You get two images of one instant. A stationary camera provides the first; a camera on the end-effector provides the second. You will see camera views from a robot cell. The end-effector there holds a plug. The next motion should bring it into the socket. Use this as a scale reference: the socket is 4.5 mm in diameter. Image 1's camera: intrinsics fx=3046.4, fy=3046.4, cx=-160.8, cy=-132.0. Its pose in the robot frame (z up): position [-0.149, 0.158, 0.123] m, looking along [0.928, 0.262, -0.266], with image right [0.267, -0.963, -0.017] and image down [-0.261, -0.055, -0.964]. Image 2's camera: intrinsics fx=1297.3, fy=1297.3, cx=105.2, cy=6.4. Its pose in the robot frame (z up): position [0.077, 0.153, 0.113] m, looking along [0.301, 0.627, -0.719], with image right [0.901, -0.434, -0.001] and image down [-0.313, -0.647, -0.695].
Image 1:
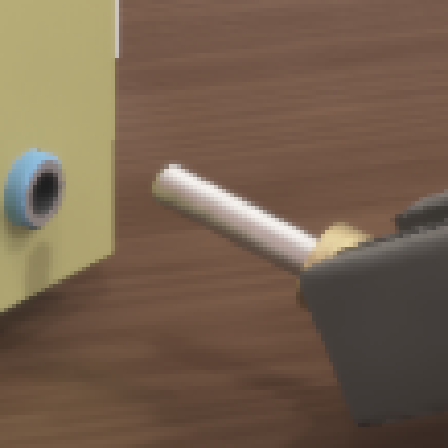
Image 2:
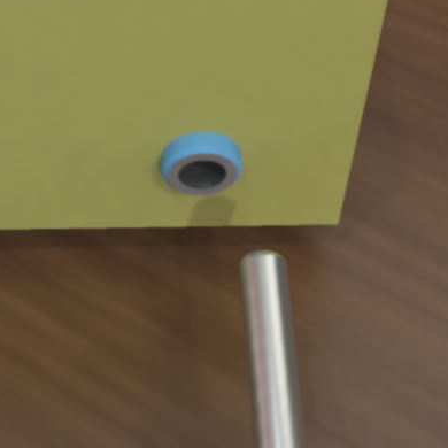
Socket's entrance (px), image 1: (44, 193)
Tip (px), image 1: (161, 181)
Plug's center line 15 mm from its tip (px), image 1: (295, 251)
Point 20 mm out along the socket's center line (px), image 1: (222, 243)
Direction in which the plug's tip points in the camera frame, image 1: [-0.75, -0.37, 0.54]
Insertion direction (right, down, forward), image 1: [-0.76, -0.16, 0.63]
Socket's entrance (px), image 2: (202, 174)
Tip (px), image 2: (261, 256)
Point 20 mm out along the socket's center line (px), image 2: (219, 374)
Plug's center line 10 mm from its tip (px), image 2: (272, 374)
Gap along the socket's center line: 10.5 mm
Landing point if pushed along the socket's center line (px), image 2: (250, 157)
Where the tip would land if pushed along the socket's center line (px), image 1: (70, 156)
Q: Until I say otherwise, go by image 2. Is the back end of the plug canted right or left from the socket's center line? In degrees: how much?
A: Left, 1°
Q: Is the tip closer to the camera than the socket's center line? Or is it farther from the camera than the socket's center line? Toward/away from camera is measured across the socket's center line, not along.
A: Closer
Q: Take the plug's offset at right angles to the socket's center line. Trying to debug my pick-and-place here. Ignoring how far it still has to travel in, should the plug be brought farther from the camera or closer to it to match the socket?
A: Farther
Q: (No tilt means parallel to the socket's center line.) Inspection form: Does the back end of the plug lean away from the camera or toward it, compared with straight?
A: The back end leans 13° away from the camera.
